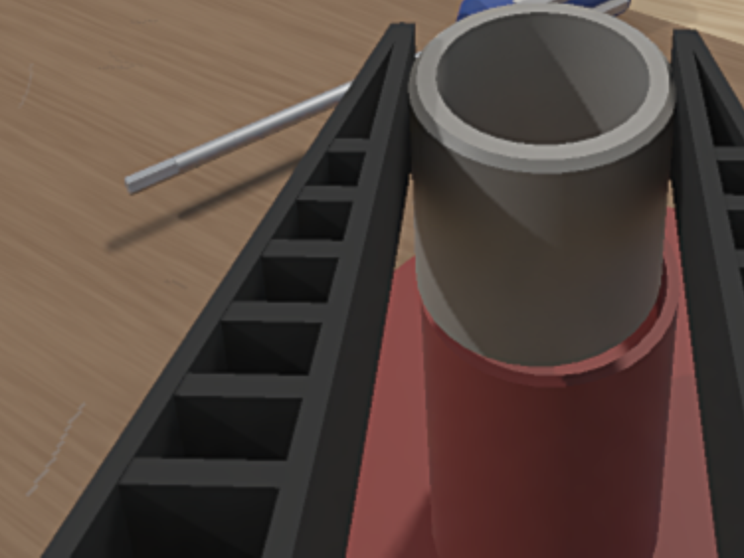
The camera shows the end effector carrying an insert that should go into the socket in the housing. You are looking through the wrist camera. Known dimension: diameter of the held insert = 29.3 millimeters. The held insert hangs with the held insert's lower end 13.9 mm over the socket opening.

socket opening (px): (549, 271)
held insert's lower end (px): (538, 260)
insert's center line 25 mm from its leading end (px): (542, 91)
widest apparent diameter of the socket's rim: 236 px
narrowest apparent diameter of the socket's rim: 188 px
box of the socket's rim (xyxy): [431, 186, 666, 375]
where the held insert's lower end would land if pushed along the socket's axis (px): (537, 343)
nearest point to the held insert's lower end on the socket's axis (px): (550, 191)
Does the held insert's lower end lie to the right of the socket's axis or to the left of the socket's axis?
left
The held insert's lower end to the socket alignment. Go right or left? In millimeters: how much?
right, 1.4 mm
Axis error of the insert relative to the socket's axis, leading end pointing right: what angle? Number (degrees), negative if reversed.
0
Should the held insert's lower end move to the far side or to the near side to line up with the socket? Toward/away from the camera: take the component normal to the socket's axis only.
far side
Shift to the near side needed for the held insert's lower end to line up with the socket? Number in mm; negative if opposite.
-11.4
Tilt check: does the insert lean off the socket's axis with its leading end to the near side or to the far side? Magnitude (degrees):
near side, 1°
